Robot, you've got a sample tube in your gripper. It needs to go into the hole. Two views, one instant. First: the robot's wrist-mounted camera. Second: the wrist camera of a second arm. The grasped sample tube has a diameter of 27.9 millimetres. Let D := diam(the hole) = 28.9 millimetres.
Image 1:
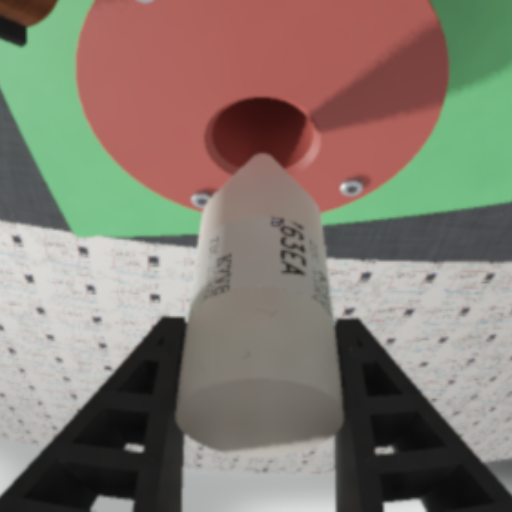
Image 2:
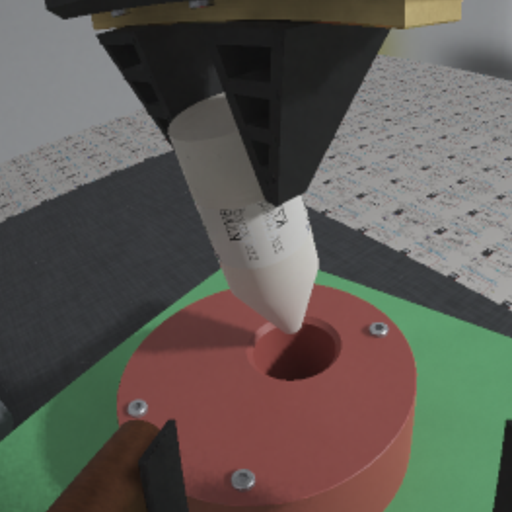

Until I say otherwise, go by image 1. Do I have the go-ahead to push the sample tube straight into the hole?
No. Swing the sample tube's tail end 10 deg away from the camera, pivoting on its tip. Then guide it straight in.
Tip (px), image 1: (262, 164)
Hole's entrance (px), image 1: (262, 141)
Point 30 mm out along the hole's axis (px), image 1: (261, 224)
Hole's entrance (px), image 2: (293, 346)
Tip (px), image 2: (291, 325)
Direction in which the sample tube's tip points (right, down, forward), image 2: [0.15, 0.68, 0.71]
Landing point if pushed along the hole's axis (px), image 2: (293, 345)
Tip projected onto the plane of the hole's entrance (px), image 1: (262, 142)
